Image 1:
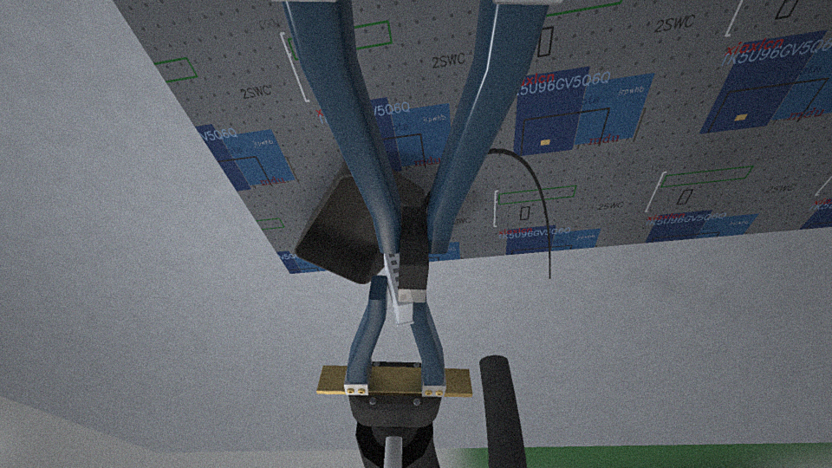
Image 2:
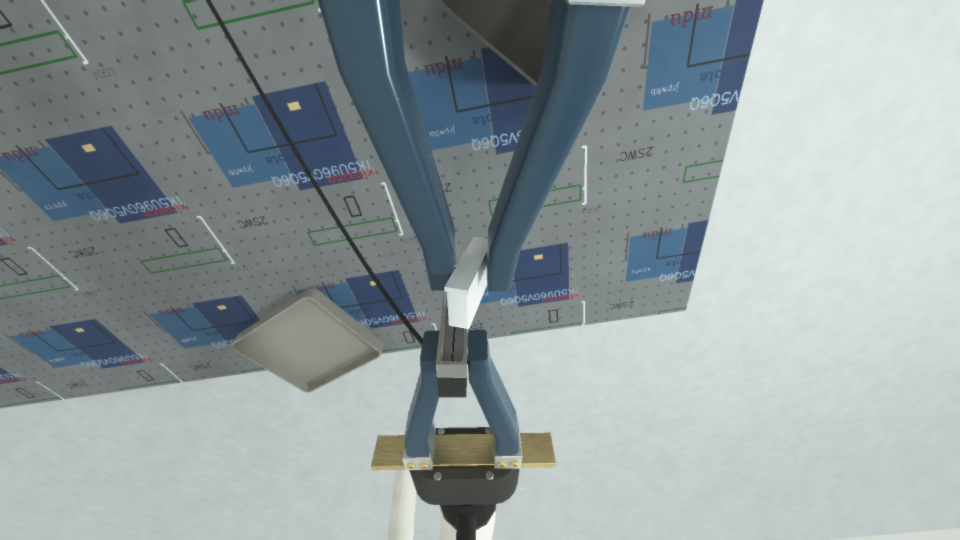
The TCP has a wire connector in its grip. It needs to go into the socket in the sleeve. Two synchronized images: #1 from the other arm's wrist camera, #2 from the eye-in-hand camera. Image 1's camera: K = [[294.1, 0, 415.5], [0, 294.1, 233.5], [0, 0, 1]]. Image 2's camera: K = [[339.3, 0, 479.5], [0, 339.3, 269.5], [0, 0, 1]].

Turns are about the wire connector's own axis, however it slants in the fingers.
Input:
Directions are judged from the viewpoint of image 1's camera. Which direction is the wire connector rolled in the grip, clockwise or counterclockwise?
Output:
Counterclockwise
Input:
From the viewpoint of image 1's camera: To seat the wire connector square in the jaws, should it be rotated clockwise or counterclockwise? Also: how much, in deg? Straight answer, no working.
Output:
15° clockwise
